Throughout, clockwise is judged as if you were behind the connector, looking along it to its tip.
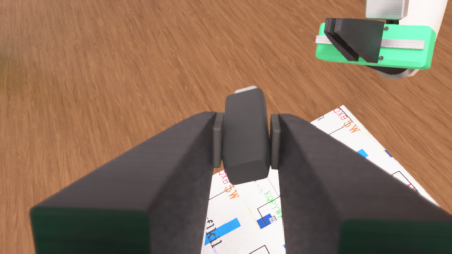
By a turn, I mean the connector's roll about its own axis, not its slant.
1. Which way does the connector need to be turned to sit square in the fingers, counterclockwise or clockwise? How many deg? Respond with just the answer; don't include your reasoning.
17 deg clockwise
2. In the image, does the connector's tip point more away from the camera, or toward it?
Away
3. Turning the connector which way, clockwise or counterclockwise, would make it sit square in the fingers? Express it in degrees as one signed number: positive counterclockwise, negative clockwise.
-17
